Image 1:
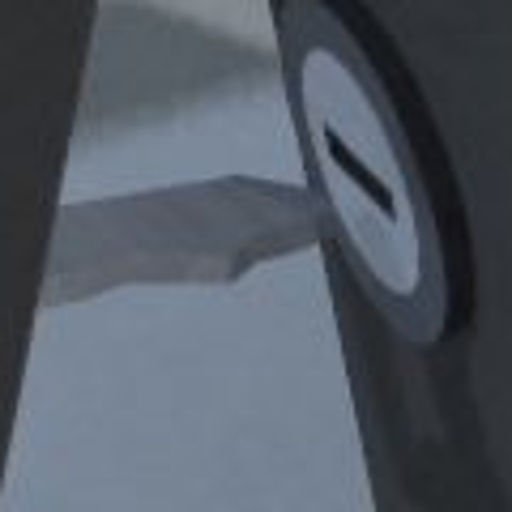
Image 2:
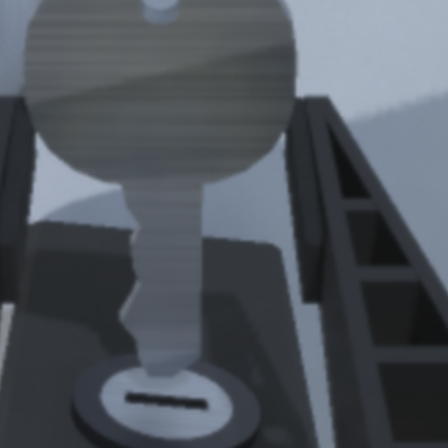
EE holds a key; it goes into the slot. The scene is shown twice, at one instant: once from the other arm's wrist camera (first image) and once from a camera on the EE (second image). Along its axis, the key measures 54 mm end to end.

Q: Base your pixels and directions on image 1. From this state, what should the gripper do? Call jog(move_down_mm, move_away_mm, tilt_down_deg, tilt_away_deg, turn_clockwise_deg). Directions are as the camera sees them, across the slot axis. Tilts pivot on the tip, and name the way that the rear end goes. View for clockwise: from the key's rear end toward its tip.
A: jog(-1.3, 0.4, 8, 13, 0)
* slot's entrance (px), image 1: (360,173)
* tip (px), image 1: (322,211)
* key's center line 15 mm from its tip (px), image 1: (78,257)
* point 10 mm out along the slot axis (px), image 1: (199,231)
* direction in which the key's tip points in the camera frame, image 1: [0.77, -0.24, 0.59]
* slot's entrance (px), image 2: (166,401)
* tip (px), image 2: (160,372)
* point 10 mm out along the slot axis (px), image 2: (176,320)
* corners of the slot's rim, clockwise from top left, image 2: (125,391), (207,399), (208,411), (124,403)
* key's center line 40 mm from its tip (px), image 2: (160,72)
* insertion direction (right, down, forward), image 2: [-0.11, 0.97, 0.22]
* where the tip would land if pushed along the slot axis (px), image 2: (157,396)
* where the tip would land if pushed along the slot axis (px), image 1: (370,194)
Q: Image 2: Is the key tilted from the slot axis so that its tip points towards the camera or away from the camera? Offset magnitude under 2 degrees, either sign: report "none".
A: away
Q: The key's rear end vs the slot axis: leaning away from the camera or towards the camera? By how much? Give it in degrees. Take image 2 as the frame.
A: towards, 15 degrees
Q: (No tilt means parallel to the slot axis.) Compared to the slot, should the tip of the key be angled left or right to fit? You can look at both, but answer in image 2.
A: Left.
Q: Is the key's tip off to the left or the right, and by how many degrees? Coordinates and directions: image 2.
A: The right, 5°
